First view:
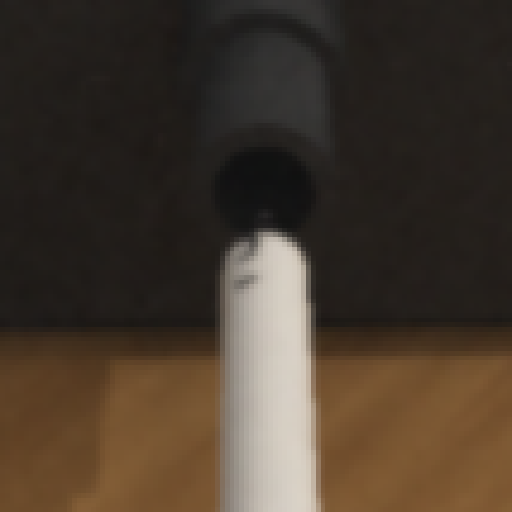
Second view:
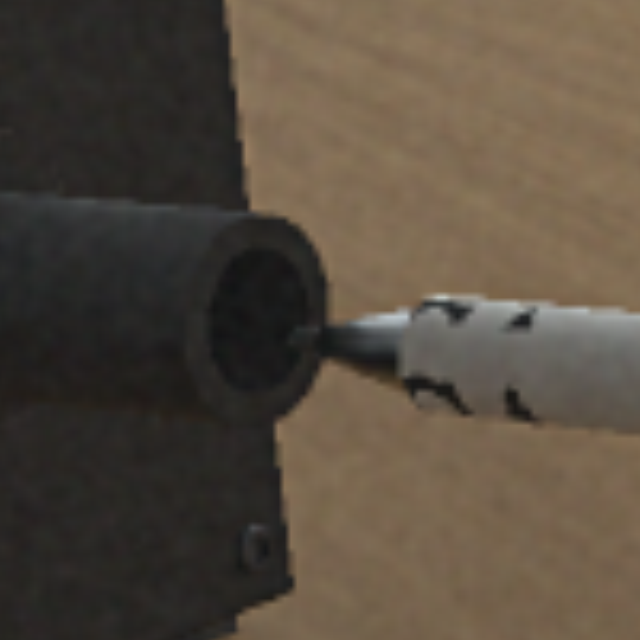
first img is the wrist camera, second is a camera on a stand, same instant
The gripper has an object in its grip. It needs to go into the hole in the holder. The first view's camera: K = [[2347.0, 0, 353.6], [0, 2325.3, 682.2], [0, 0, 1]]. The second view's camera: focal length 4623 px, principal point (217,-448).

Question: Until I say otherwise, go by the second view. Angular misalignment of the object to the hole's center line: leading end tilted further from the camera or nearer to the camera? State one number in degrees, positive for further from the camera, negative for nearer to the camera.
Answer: 0
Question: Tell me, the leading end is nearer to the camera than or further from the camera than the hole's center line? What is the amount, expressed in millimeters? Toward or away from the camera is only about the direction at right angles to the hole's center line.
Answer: Further, 0.3 mm
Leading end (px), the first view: (263,215)
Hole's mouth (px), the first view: (264,193)
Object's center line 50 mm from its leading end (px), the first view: (267,475)
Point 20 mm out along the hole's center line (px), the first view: (265,283)
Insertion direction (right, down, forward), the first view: [-0.04, -0.57, 0.82]
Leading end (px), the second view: (289,338)
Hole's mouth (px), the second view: (258,320)
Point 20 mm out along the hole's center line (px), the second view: (489,343)
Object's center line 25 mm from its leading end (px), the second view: (584,369)
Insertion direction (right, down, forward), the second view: [-0.72, 0.04, 0.69]
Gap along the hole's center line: 2.7 mm
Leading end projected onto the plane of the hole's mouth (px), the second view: (260,335)
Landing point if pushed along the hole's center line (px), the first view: (263,203)
